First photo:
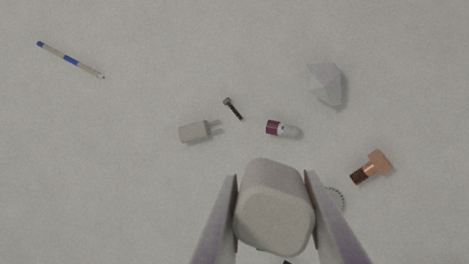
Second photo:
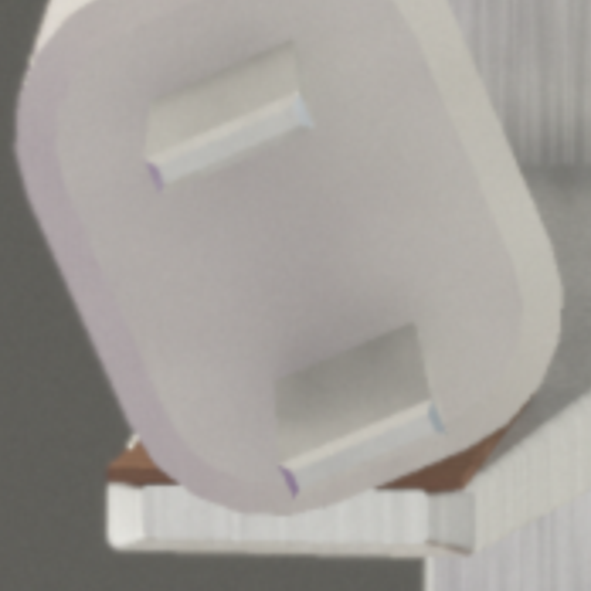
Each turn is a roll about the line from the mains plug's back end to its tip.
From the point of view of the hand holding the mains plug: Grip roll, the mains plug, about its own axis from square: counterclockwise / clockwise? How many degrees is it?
23° clockwise
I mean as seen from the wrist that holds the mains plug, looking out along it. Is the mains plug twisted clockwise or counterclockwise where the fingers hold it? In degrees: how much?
23° clockwise
